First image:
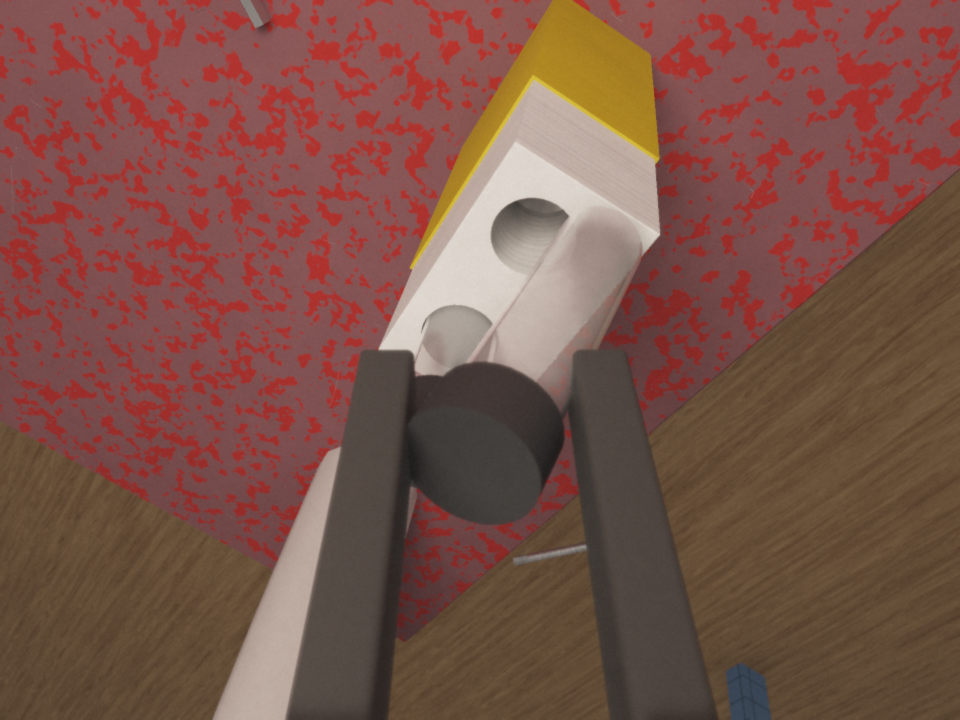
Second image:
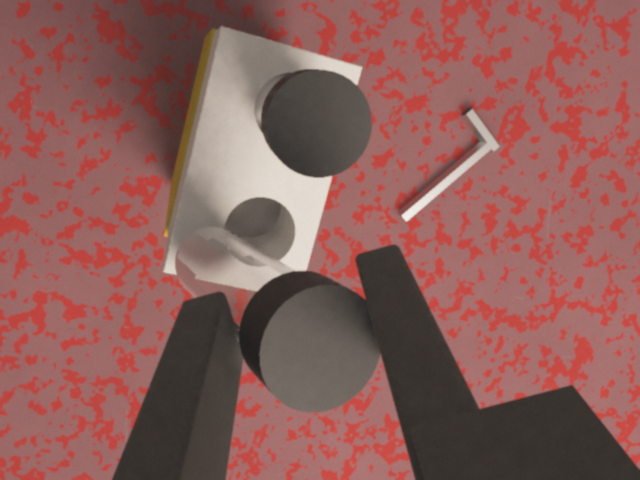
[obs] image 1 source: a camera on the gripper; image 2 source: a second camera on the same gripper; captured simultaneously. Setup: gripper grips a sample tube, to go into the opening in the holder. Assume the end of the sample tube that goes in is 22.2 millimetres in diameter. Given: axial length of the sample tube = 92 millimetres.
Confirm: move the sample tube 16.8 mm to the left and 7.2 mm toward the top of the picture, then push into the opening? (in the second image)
Not yet. That move goes the wrong way. Tilt the sample tube's rear end 13° to the left and 3° toward the bottom of the picture, pivoting on its leading end. Shift the sample tube 16.8 mm to the right and 7.2 mm toward the top of the picture. Then slide it straight in.
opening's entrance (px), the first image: (533, 237)
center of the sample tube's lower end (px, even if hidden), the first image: (600, 244)
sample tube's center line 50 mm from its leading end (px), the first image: (541, 344)
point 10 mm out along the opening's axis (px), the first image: (529, 255)
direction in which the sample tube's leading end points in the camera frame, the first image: [0.36, -0.53, 0.76]
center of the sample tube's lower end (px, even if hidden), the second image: (209, 261)
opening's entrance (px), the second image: (260, 232)
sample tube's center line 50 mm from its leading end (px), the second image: (258, 299)
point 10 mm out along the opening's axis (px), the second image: (263, 239)
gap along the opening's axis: 6.3 mm
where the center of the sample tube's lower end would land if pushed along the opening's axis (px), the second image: (208, 256)
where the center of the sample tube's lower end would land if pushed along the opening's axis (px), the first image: (601, 233)

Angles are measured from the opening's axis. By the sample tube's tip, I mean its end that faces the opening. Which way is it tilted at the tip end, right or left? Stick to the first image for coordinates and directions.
right
